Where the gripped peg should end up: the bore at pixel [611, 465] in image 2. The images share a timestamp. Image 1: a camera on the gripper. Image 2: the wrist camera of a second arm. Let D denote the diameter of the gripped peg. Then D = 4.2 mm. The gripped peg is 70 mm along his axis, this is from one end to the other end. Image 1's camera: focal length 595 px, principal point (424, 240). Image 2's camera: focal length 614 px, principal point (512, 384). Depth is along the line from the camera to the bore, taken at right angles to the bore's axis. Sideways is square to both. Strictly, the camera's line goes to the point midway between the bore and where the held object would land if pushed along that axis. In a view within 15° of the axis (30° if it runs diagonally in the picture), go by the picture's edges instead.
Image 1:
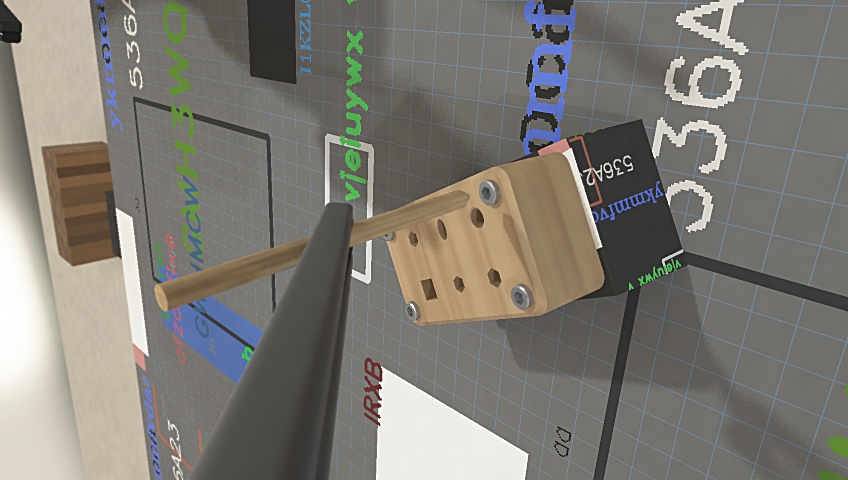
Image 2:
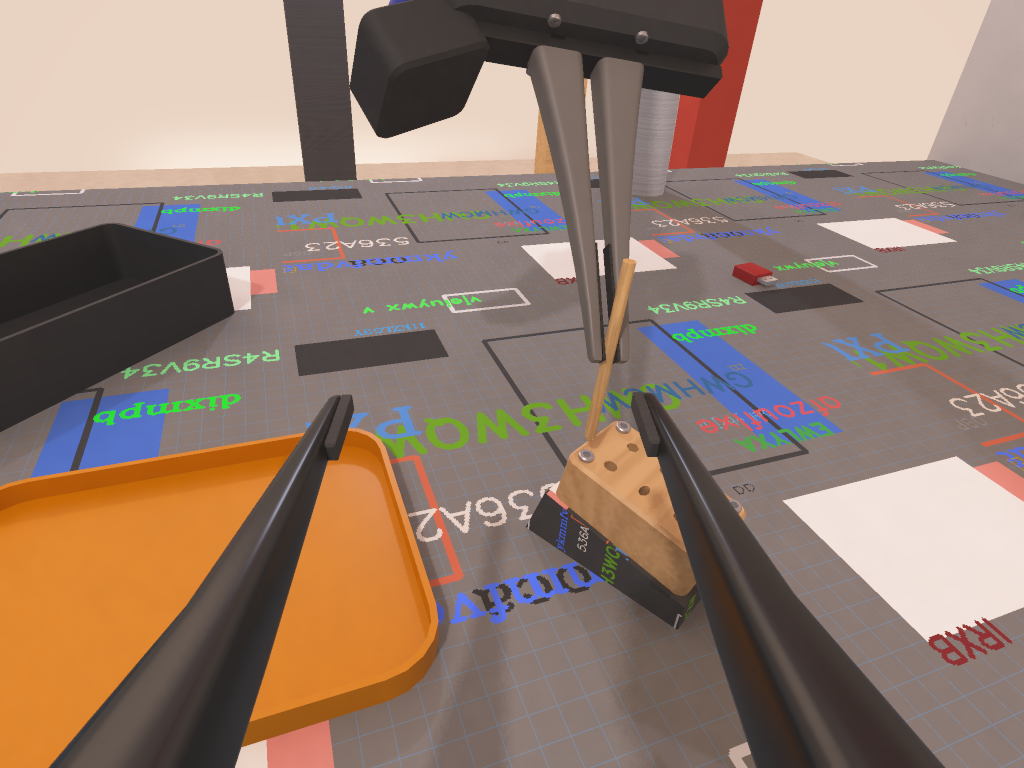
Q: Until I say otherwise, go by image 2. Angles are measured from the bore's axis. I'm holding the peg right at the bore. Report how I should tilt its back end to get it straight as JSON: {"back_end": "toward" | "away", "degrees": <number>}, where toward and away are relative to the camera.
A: {"back_end": "toward", "degrees": 6}
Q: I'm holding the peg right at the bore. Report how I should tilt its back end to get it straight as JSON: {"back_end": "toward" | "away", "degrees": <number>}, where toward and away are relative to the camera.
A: {"back_end": "toward", "degrees": 6}
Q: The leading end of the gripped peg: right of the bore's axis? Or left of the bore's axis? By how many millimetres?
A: 11.2 mm left
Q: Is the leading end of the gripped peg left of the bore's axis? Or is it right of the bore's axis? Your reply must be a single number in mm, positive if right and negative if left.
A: -11.2
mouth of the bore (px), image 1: (475, 218)
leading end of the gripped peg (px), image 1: (467, 196)
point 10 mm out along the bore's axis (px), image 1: (444, 228)
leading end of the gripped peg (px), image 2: (588, 440)
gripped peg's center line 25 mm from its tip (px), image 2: (601, 383)
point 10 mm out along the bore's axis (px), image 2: (619, 447)
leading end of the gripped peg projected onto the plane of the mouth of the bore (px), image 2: (582, 455)
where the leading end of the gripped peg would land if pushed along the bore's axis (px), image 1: (494, 189)
